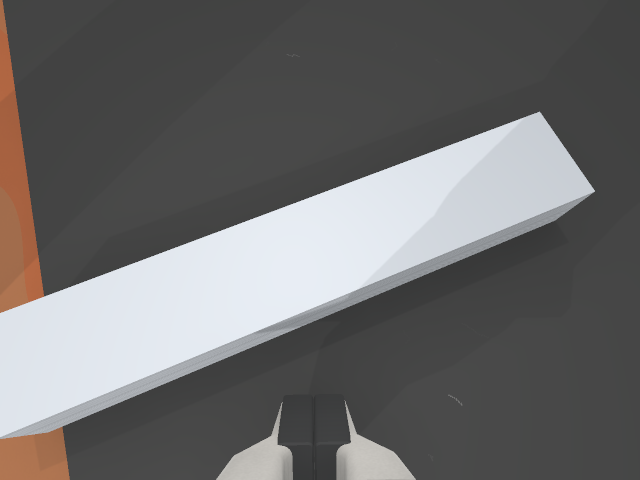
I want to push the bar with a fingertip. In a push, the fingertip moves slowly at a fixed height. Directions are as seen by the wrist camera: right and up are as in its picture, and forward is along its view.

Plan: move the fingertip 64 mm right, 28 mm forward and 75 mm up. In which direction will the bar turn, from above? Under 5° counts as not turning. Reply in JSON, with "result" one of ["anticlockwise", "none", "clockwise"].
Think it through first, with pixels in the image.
The push goes from (314, 429) to (474, 212).
In the image, it goes mostly up.
The center of mass is at (305, 264).
The push's line passes right of the center of mass.
Pushing up, right of the center of mass, turns it counterclockwise.
Answer: {"result": "anticlockwise"}

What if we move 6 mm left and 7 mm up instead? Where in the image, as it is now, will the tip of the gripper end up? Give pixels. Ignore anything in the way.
(294, 409)
